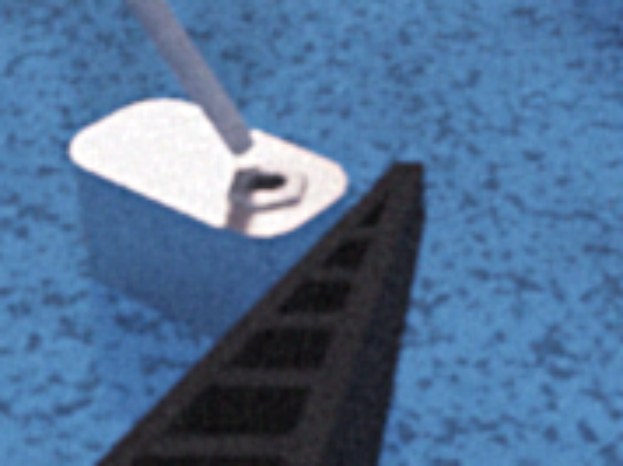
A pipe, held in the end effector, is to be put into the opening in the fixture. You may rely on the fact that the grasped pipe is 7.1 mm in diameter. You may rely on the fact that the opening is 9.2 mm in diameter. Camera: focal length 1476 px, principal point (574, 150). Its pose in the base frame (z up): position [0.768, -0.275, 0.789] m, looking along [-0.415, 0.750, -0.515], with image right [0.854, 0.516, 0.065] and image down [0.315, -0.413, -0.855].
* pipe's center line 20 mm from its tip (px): (201, 86)
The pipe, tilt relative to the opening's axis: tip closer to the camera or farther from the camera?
farther
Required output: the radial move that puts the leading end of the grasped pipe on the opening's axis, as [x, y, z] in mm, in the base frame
[11.9, -5.6, 0.0]
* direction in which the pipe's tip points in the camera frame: [0.32, 0.69, 0.65]
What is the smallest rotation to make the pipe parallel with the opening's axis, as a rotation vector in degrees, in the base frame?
[-22, 13, 0]
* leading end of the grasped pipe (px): (243, 148)
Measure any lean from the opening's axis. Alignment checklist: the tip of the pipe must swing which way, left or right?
left
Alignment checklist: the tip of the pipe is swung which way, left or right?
right
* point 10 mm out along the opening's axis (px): (264, 143)
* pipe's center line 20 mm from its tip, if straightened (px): (238, 72)
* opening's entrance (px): (266, 181)
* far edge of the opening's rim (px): (265, 170)
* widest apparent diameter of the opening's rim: 41 px
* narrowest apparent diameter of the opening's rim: 21 px
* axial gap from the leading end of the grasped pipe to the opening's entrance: 2 mm
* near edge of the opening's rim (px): (267, 191)
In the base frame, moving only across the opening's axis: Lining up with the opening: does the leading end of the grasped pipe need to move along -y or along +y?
-y
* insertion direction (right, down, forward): [-0.06, 0.85, 0.52]
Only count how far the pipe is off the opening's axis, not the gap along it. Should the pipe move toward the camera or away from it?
toward
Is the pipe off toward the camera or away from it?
away
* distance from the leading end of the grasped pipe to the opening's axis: 13 mm
